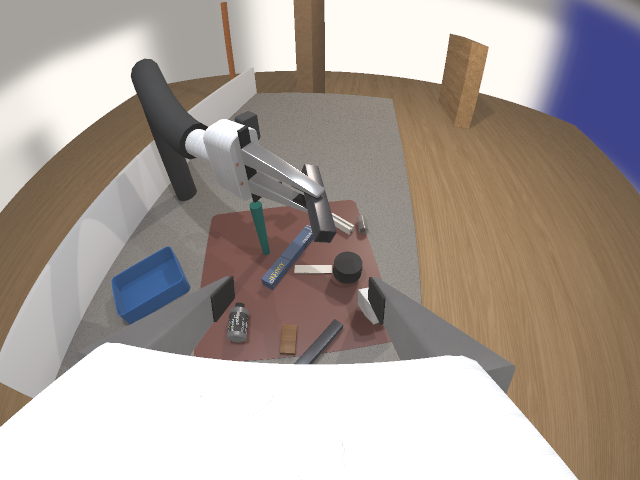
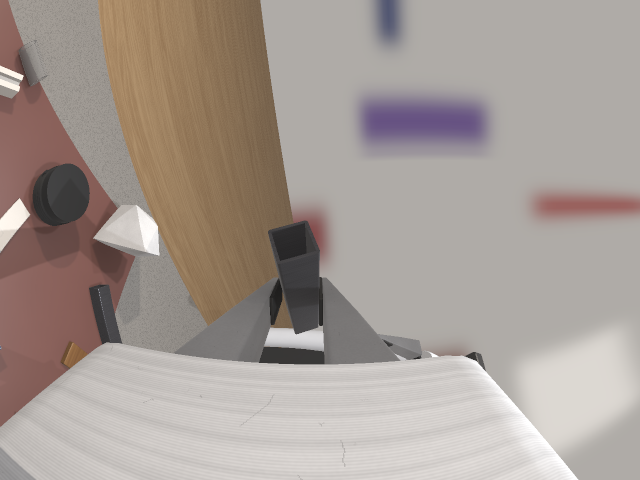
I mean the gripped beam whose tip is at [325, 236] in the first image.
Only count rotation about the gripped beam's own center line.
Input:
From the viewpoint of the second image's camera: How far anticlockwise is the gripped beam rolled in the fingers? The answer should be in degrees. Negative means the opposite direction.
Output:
19

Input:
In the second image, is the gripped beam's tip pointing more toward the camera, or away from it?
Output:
Away

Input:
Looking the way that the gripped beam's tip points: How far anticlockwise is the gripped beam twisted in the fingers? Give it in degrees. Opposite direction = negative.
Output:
19

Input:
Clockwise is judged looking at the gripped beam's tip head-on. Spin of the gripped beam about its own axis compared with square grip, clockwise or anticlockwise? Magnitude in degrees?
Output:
19° clockwise
